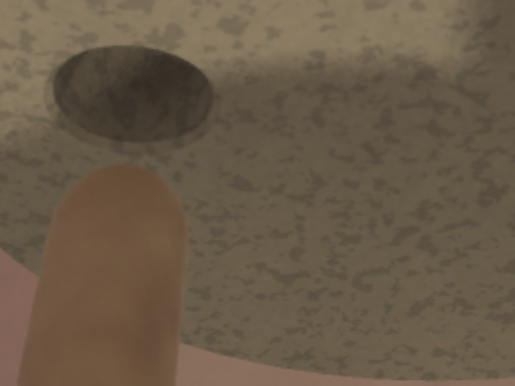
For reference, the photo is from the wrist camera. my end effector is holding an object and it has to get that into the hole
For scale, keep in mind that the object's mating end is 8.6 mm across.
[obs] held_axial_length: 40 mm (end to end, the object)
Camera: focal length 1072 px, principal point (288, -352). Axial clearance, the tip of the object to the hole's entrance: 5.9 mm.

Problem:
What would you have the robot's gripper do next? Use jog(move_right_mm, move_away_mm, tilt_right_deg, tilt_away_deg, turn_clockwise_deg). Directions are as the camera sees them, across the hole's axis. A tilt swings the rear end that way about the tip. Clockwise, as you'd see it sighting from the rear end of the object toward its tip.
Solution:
jog(-0.4, 0.9, 0, 0, 0)
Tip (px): (127, 176)
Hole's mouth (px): (132, 102)
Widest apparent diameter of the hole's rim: 162 px
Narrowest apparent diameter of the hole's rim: 98 px
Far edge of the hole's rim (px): (125, 149)
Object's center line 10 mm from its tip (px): (102, 344)
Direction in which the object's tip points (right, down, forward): [0.01, -0.54, 0.84]
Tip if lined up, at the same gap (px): (119, 183)
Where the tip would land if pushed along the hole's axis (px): (139, 95)
